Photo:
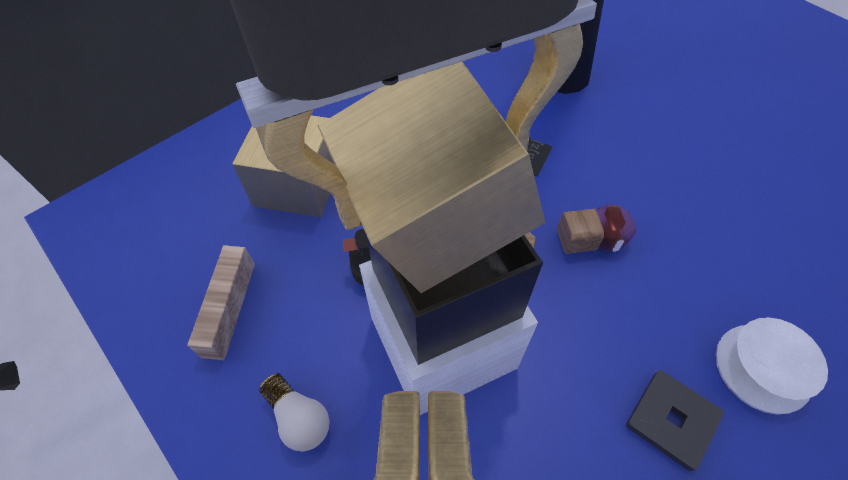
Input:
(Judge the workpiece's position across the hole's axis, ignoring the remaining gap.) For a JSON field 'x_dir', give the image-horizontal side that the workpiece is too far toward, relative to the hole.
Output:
right
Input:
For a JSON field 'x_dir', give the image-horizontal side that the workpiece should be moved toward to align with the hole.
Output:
left
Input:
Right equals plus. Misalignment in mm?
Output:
0.8 mm
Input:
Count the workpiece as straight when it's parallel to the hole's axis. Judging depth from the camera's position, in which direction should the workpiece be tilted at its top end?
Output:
Away from the camera's position
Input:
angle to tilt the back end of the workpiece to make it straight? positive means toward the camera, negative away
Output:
-9.6°
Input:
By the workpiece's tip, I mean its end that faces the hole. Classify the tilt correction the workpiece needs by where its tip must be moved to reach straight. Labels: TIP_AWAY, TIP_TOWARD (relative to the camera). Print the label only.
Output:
TIP_TOWARD
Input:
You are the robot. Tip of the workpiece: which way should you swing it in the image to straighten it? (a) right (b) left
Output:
b
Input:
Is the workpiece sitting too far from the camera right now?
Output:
Yes
